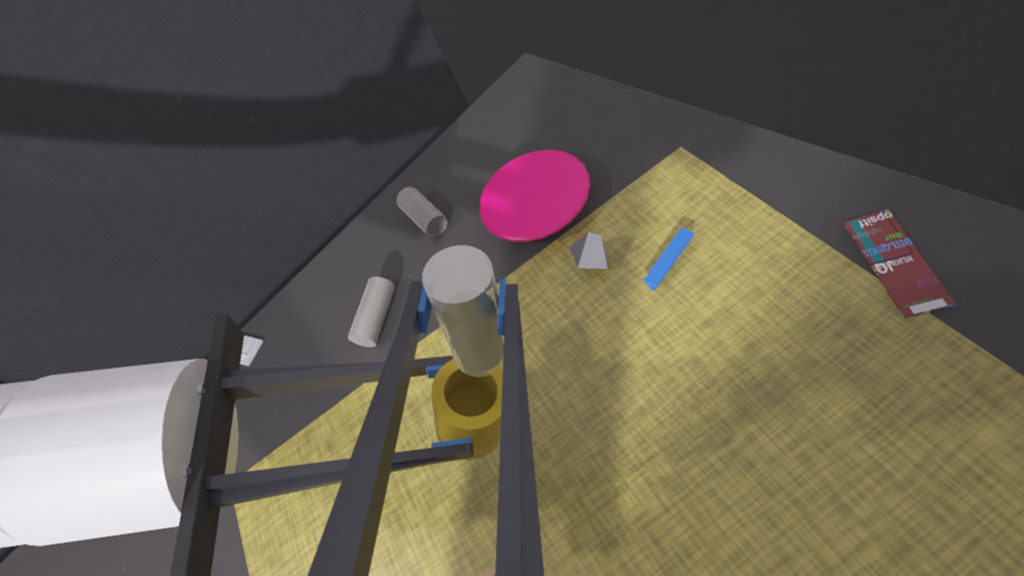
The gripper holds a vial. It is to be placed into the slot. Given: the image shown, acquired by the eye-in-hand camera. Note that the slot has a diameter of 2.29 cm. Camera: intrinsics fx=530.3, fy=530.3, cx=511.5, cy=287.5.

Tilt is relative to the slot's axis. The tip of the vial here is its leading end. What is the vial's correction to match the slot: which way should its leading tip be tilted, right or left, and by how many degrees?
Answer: Left, 10 degrees

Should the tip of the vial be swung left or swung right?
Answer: It should be swung left.

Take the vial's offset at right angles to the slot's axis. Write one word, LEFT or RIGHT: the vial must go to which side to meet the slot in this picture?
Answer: LEFT

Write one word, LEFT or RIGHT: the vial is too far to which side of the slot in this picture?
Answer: RIGHT

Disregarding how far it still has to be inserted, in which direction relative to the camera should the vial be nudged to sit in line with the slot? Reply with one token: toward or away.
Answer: toward
